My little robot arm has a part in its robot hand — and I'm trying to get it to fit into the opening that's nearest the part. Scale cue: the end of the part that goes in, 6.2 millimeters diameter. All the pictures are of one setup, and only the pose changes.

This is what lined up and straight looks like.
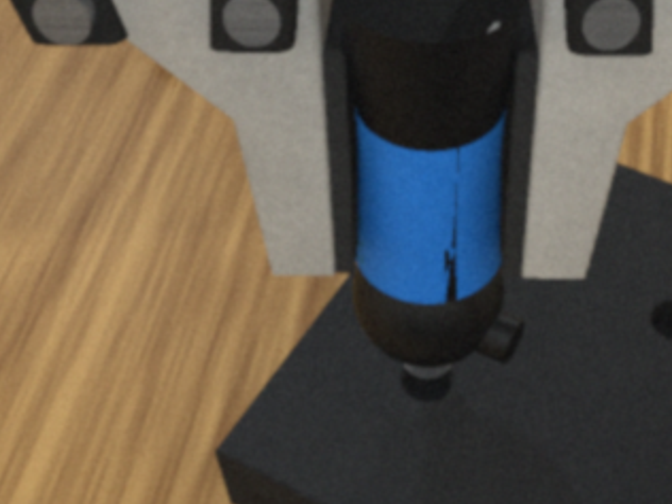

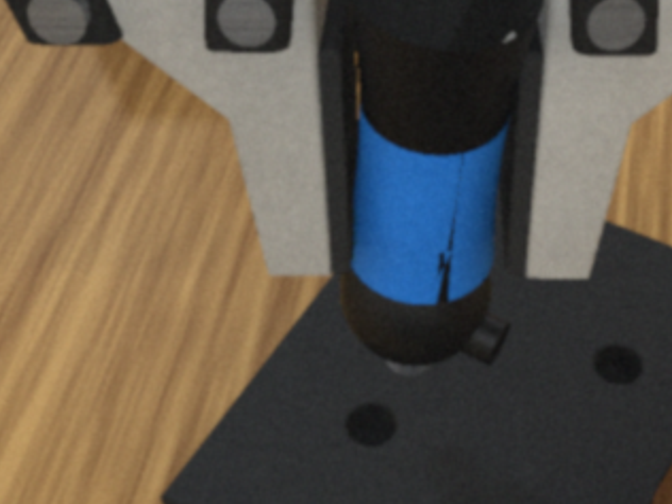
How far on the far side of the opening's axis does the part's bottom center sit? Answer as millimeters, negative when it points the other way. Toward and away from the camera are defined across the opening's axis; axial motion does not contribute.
+3.7
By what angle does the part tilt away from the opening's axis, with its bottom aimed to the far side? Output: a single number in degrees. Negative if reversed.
+1
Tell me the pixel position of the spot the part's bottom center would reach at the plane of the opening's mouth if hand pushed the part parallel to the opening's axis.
(409, 398)
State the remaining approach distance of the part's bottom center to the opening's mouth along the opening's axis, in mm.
9.6 mm

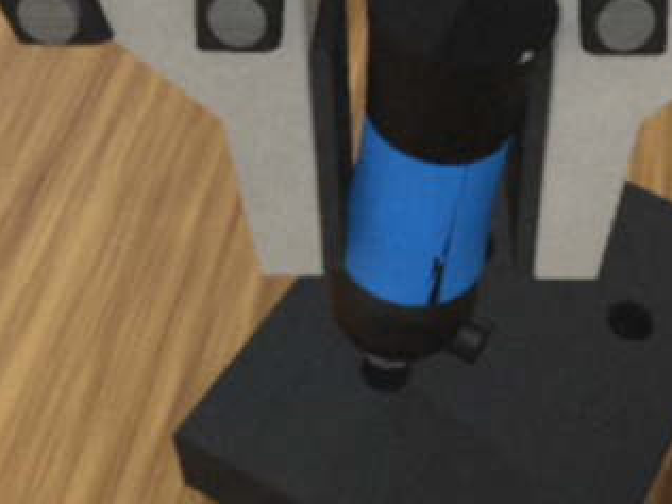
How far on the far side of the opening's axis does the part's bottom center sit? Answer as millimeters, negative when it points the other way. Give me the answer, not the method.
0.0
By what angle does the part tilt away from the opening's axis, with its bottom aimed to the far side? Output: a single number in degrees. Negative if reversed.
+1
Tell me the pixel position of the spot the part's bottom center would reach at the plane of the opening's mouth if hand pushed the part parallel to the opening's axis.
(386, 369)
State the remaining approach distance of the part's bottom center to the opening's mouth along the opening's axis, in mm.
5.1 mm

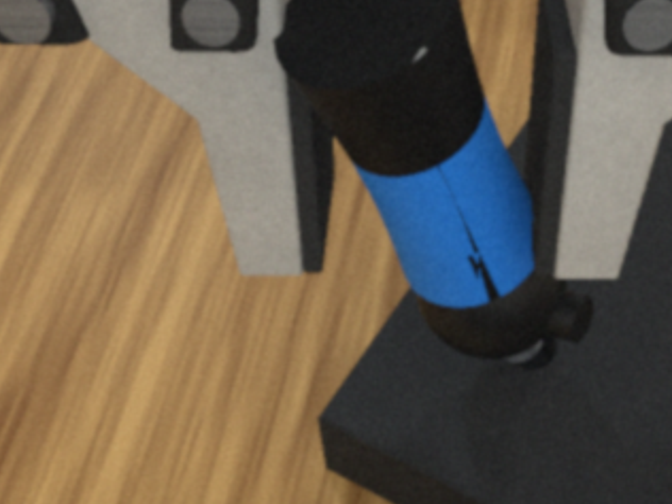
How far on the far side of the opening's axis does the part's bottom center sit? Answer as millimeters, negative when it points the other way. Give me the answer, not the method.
-0.3
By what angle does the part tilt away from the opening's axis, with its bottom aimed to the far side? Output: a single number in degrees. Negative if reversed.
+5
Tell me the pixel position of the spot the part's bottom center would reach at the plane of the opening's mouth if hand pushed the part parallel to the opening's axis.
(517, 346)
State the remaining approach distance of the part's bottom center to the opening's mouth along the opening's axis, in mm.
1.1 mm

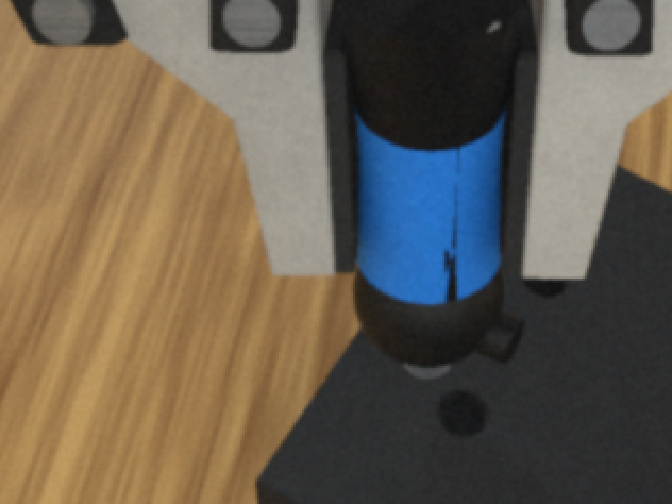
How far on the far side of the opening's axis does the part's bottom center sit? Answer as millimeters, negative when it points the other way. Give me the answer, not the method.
+2.0
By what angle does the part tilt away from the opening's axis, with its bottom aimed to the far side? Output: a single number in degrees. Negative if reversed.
-7
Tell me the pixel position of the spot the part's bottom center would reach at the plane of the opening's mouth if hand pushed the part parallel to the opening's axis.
(421, 386)
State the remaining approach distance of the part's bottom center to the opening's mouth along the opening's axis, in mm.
8.0 mm
